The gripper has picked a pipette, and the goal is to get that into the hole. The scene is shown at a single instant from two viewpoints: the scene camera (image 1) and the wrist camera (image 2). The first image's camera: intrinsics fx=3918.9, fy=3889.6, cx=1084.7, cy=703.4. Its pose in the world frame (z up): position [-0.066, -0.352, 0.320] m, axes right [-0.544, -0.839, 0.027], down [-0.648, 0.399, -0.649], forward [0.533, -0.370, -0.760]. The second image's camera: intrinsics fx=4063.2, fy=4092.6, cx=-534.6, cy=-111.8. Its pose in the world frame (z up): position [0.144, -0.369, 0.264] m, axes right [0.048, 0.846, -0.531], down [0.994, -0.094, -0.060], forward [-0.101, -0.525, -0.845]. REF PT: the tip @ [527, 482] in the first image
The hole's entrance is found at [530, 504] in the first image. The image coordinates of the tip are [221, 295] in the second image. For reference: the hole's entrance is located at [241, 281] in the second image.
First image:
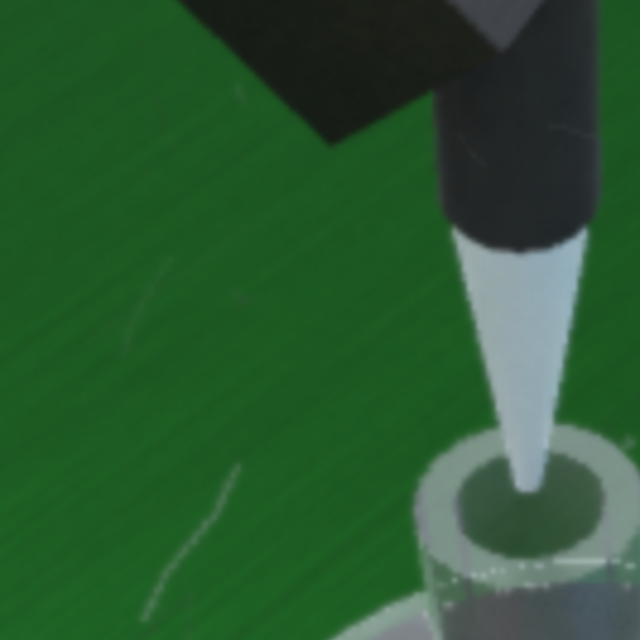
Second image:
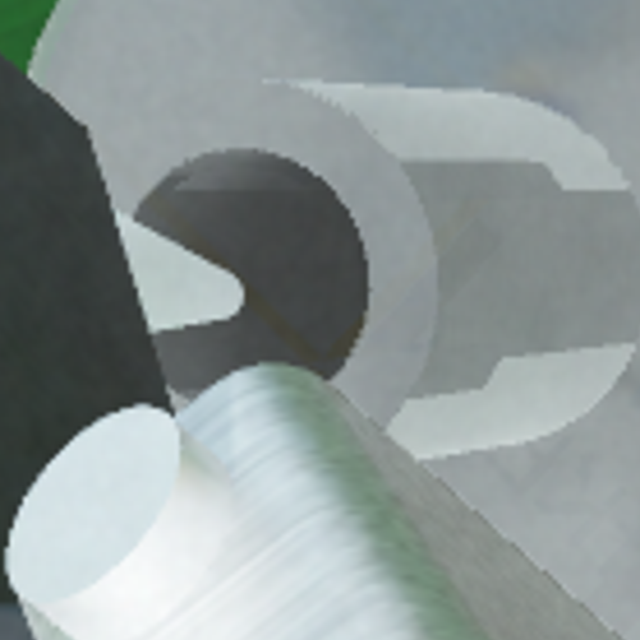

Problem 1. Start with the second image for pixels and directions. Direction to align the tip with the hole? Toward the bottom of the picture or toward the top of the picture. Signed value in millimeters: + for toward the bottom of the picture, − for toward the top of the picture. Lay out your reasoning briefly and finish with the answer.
Tip at [221, 295], hole at [241, 281]
Gap along the axis ≈ 2.0 mm
Pushed straight in, it lands at [237, 294]
Its miss has a component of 12.3 px toward the bottom of the picture
Scale that way ≈ 21.41 px/mm
Offset = 12.3 / 21.41 = 0.6 mm
Final answer: -0.6
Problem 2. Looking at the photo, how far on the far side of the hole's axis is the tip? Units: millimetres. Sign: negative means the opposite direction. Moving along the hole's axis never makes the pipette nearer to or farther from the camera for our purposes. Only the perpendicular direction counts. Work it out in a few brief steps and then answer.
The second image: tip at [221, 295], hole at [241, 281]
The first image: tip at [527, 482], hole at [530, 504]
Let g be the gap along the axis, d the offset away from the second image's camera, and s the offset downward in the second image
s ≈ 0.6 mm
In the second image it looks 1.0 mm out along the axis: 0.36 g + 0.93 d = 1.0
In the first image it looks 1.8 mm out along the axis: 0.69 g + 0.29 d + 0.66 s = 1.8
Solving: g = 1.9 mm, d = 0.3 mm
Final answer: 0.3
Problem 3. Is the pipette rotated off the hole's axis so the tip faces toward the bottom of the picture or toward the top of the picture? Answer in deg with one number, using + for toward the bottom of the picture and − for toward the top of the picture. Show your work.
Tip at [221, 295]
10 mm back along its center line: [132, 280]
If it were straight, that would be at [138, 300]
The difference has a component of 20.3 px toward the top of the picture
At about 22.58 px/mm, that's 20.3 / 22.58 = 0.9 mm
Its rear end leans asin(0.9 / 10) = 5° that way, so its tip points toward the bottom of the picture
Final answer: 5
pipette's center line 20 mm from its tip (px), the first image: [523, 321]
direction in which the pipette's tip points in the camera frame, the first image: [-0.09, 0.60, 0.80]
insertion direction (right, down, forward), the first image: [-0.03, 0.65, 0.76]
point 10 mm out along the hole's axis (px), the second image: [159, 286]
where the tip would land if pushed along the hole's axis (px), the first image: [529, 498]
